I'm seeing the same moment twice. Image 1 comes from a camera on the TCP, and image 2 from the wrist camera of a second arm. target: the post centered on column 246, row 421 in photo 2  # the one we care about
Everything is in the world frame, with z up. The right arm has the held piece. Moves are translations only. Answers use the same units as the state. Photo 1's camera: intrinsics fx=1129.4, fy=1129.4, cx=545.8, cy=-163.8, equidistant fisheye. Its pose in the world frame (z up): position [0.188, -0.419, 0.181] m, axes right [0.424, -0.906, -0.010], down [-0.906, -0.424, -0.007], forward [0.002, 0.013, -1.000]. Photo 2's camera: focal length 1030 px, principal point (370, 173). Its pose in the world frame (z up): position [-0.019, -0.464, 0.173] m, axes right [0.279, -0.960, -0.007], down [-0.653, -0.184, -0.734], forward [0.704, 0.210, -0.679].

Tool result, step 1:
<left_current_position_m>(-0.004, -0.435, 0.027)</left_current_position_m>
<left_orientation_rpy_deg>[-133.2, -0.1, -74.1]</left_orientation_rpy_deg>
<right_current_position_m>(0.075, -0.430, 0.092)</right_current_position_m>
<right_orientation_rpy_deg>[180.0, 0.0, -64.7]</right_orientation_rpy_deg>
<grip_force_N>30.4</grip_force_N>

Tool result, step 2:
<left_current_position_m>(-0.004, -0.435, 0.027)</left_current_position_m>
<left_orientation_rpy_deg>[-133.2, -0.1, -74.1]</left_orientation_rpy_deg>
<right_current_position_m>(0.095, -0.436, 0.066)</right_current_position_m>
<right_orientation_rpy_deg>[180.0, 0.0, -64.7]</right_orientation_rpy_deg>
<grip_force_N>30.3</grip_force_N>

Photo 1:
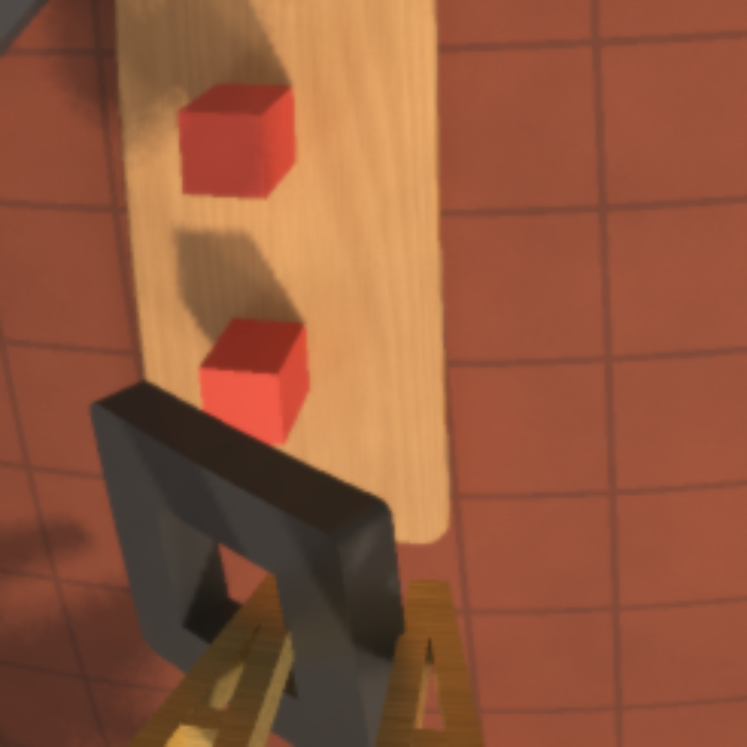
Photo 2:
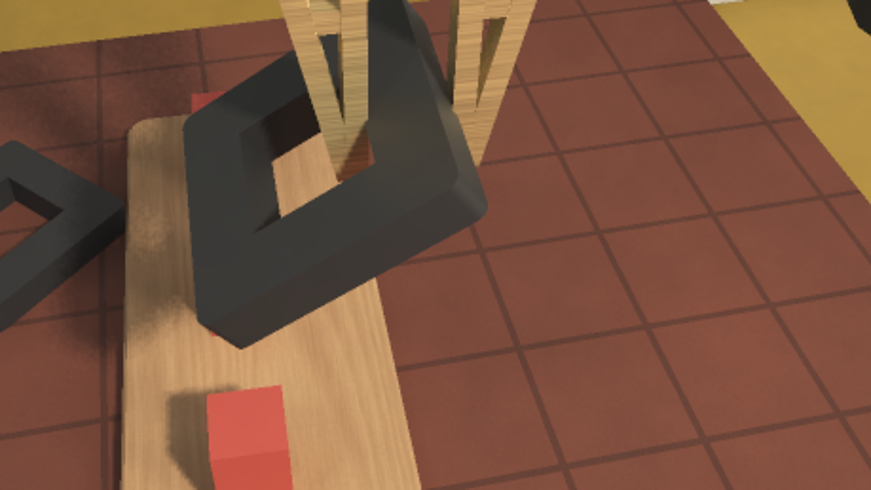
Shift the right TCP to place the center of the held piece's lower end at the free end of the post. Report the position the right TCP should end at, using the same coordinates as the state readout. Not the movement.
(0.082, -0.421, 0.012)
